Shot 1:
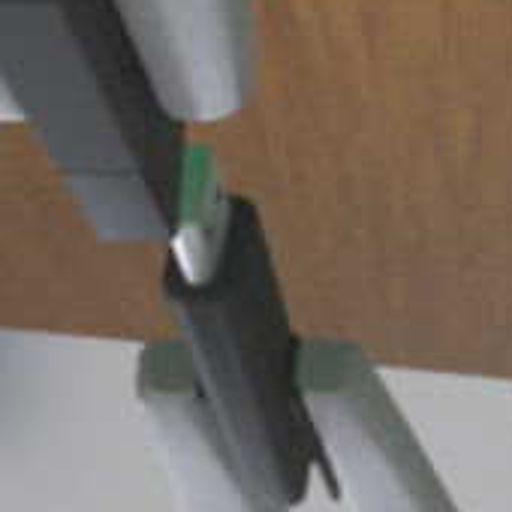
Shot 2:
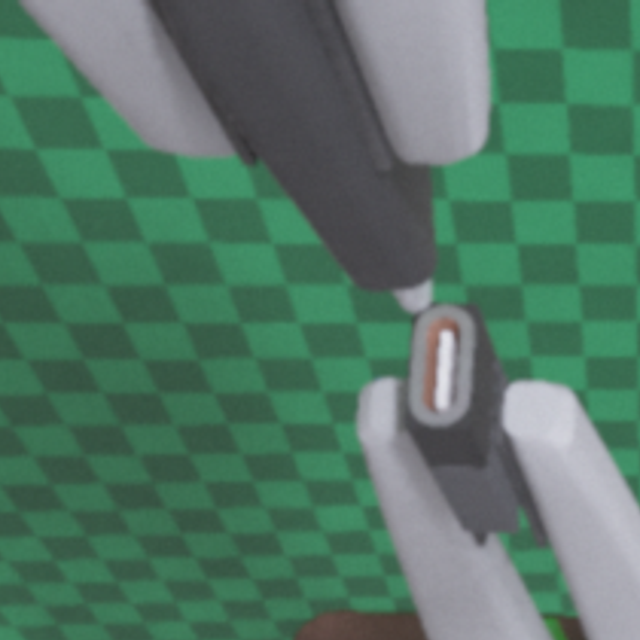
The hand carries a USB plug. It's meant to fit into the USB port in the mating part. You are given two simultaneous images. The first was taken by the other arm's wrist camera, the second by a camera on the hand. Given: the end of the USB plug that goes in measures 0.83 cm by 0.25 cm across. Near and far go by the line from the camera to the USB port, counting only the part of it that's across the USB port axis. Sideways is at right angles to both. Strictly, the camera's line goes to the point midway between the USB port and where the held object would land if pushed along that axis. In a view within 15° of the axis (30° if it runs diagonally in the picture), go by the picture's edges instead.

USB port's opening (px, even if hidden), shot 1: (143, 166)
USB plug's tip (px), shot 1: (187, 182)
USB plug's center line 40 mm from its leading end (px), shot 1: (280, 453)
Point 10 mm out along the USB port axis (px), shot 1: (180, 241)
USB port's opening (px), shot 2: (441, 365)
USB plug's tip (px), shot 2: (413, 260)
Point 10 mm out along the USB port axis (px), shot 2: (413, 303)
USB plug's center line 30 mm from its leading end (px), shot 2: (285, 50)
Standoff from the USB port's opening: 8.9 mm
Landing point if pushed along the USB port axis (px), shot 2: (438, 318)
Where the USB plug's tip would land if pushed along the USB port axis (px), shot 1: (155, 111)
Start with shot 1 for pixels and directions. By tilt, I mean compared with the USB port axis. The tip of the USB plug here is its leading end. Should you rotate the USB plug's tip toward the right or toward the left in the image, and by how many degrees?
Toward the left, 4°
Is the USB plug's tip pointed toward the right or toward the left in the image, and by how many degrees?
Toward the right, 4°
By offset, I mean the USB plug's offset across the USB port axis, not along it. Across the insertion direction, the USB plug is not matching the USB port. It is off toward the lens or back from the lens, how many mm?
Back from the lens, 3.5 mm.
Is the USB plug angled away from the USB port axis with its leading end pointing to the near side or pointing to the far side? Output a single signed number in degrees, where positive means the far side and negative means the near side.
8
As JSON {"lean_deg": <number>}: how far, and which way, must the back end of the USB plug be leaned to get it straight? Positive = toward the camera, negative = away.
{"lean_deg": -8}
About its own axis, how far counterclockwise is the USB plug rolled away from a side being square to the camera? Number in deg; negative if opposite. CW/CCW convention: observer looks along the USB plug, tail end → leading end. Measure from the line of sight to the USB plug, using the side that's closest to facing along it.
26
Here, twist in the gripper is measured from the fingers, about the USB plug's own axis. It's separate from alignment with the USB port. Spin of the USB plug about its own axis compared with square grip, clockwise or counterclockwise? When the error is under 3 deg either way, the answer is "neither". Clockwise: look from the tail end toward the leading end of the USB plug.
Counterclockwise
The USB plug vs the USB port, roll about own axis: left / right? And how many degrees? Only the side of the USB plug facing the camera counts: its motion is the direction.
Left, 6 deg
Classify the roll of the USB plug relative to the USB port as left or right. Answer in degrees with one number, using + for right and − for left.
-6
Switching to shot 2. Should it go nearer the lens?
Yes
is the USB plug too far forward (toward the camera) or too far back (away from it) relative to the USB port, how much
too far back, 4.0 mm
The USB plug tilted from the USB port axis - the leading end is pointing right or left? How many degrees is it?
Right, 4 deg
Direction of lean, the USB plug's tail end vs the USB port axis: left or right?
Left
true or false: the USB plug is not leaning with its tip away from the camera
false
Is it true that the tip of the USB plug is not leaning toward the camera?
Yes
